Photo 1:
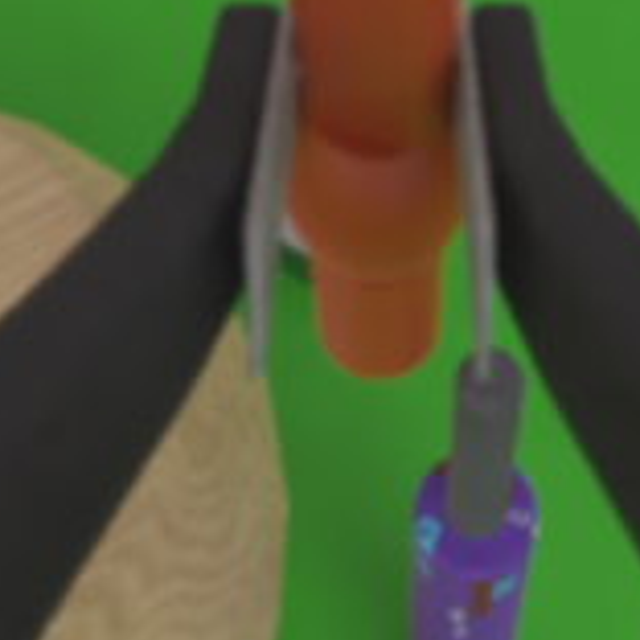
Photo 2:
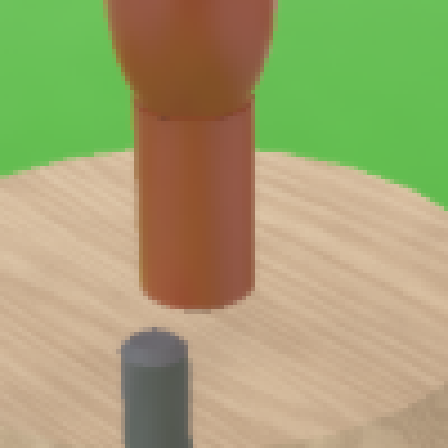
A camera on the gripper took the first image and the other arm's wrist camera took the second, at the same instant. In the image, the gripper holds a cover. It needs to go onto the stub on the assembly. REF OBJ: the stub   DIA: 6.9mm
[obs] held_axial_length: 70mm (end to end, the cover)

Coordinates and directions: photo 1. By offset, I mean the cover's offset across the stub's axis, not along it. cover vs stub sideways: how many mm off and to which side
10.9 mm, left

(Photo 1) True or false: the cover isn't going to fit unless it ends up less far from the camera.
True

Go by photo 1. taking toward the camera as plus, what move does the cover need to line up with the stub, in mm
+4.9 mm
